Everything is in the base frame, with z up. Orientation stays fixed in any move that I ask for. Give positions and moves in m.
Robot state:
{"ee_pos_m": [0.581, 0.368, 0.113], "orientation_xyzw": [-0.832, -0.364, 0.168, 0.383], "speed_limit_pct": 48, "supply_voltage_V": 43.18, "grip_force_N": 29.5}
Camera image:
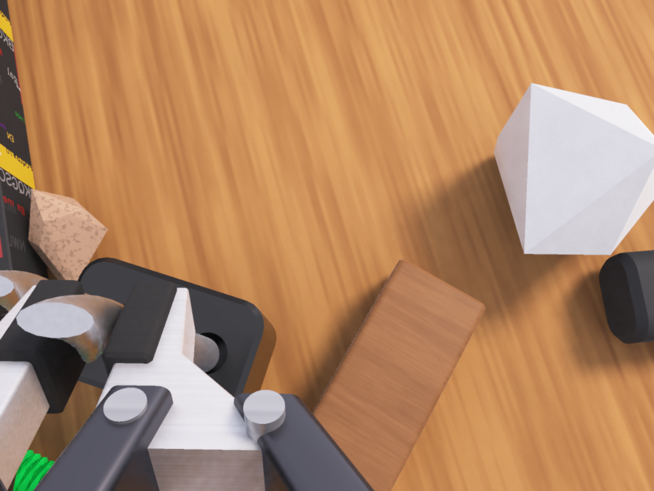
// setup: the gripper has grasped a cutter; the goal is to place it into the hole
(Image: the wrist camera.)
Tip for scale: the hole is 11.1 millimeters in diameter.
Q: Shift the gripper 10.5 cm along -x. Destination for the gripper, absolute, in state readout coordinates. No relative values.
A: [0.476, 0.368, 0.113]
